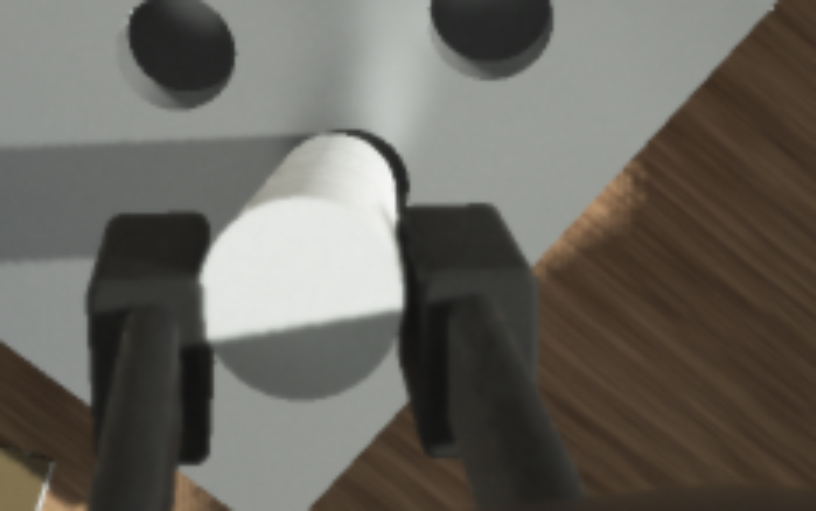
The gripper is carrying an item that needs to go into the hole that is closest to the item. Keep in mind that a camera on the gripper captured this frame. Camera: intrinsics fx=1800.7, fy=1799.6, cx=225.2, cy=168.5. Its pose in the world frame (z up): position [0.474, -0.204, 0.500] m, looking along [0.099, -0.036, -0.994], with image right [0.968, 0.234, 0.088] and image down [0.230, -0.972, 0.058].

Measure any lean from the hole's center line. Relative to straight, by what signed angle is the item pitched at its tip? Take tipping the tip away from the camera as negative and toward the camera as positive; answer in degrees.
-16°
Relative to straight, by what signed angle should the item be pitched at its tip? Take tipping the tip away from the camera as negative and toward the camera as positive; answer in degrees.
+16°
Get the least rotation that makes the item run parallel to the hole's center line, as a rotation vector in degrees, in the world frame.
[16, 1, 3]
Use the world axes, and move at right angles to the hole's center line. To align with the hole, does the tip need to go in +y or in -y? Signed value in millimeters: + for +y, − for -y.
-0.2
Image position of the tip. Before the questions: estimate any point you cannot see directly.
[334, 193]
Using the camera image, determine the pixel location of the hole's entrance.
[349, 185]
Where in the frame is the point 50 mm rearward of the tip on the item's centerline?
[318, 243]
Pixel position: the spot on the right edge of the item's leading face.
[393, 205]
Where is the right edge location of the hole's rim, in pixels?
[408, 197]
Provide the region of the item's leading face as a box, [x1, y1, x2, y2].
[274, 134, 394, 253]
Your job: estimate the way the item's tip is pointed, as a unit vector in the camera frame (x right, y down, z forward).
[0.09, -0.07, 0.99]
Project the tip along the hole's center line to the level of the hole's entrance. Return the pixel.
[337, 180]
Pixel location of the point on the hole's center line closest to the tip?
[347, 198]
